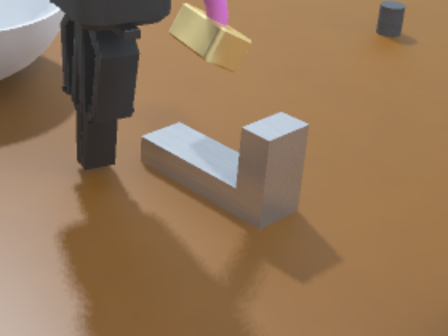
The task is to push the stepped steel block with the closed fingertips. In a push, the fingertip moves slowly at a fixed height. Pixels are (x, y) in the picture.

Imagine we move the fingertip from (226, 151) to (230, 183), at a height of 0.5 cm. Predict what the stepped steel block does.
It slides, and turns counterclockwise by about 20° (seen from above).
